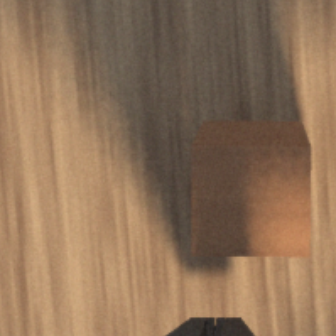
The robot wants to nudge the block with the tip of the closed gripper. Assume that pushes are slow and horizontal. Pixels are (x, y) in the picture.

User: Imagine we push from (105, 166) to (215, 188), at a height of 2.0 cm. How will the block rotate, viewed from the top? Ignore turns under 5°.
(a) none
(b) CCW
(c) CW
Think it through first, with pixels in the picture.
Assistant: In the picture, it goes mostly right.
The center of mass is at (251, 182). Projected to the push's height, it's at (251, 193).
The push's line passes through the center of mass.
Pushing right, through the center of mass, slides it with almost no turn.
Answer: a
